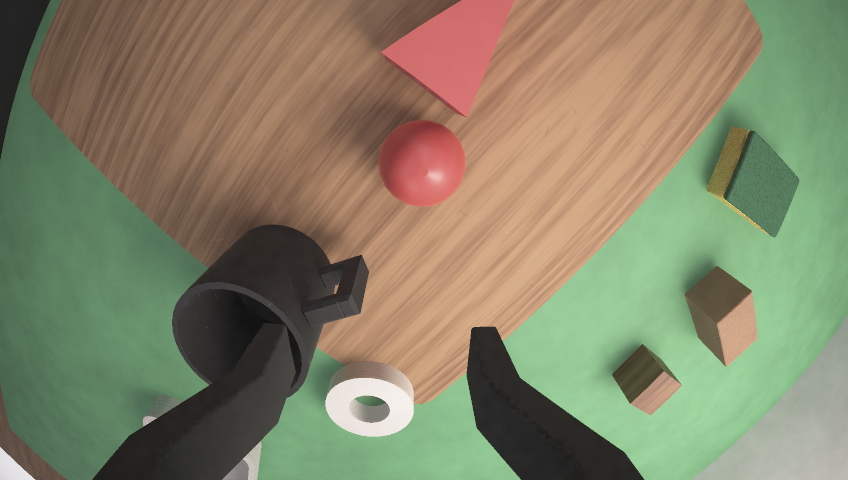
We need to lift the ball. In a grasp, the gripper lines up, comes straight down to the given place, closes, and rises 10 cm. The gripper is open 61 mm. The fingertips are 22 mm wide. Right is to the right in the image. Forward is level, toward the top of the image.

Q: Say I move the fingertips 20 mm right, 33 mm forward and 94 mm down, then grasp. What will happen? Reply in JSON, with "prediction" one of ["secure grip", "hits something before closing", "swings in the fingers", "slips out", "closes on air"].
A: {"prediction": "secure grip"}

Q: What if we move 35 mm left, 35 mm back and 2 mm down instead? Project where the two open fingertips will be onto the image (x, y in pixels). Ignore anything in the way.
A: [232, 407] and [373, 419]

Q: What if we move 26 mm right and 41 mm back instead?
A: [375, 429] and [524, 424]
